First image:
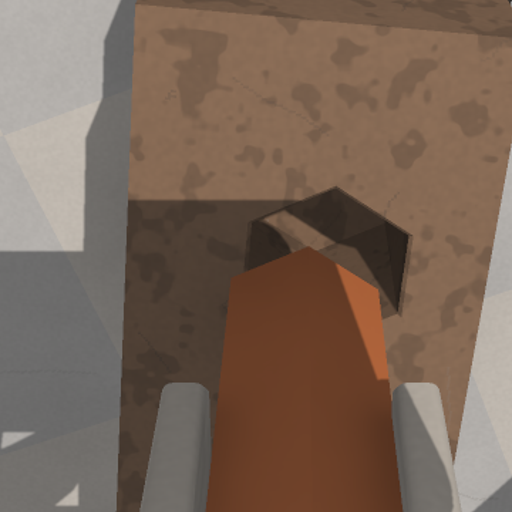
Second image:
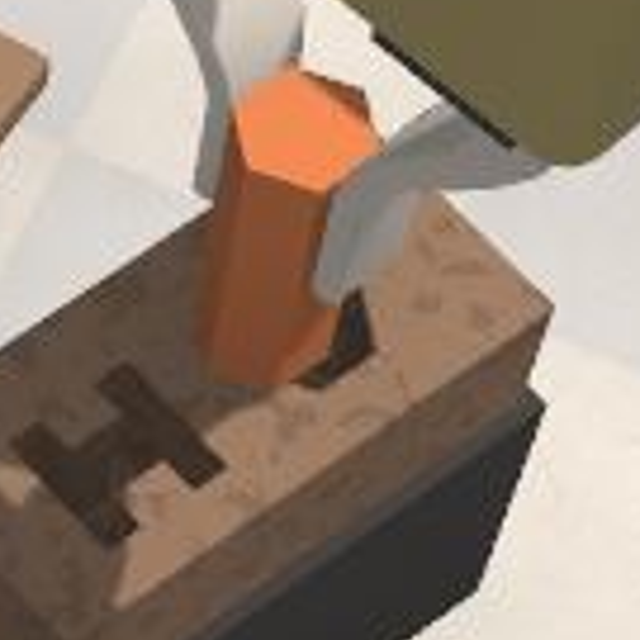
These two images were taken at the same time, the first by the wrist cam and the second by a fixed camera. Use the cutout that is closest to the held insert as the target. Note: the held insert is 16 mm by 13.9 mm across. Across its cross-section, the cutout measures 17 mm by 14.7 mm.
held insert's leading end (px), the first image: [300, 320]
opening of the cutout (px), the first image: [326, 270]
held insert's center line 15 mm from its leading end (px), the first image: [300, 415]
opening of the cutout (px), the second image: [303, 326]
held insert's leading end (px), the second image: [260, 333]
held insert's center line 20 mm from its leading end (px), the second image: [282, 234]
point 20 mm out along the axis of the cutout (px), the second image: [327, 228]
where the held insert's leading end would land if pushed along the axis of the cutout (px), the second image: [259, 338]
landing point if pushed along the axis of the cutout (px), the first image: [300, 314]

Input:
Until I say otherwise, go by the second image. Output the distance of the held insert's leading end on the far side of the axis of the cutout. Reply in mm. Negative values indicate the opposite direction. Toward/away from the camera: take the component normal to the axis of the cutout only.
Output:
-2.7

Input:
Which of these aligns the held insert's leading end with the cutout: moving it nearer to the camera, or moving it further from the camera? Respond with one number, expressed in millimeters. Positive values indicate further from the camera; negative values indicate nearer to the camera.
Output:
+2.7

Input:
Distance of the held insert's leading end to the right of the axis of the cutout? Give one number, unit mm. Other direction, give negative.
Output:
-4.6

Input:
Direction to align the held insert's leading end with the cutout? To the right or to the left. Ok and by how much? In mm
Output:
right, 4.6 mm

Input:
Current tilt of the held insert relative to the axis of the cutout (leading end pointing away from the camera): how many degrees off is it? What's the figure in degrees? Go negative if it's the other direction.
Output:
0

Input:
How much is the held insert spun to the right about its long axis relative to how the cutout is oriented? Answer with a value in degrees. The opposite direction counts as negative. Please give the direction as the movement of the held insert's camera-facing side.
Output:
0
